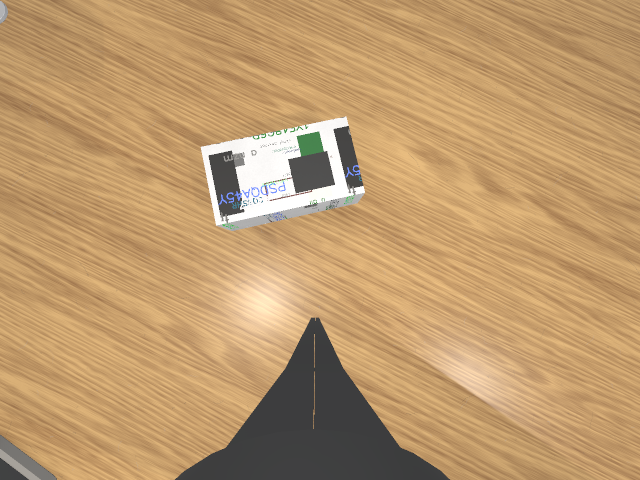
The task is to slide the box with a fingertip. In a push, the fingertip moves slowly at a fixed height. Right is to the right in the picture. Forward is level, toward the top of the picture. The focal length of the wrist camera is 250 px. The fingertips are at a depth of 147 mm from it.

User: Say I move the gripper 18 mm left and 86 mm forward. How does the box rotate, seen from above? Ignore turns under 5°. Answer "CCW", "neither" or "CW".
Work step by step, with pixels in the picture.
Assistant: The push goes from (315, 322) to (285, 179).
In the picture, it goes mostly up.
The center of mass is at (285, 177).
The push's line passes through the center of mass.
Pushing up, through the center of mass, slides it with almost no turn.
Answer: neither
